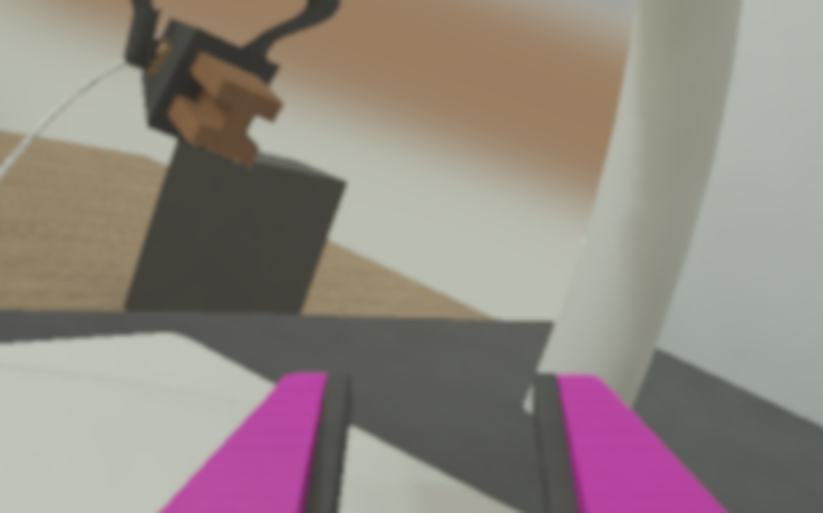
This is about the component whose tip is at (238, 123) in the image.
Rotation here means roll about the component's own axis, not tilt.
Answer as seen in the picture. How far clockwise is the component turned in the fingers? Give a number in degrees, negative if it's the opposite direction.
6

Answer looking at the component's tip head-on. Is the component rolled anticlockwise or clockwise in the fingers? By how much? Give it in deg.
Clockwise, 6°
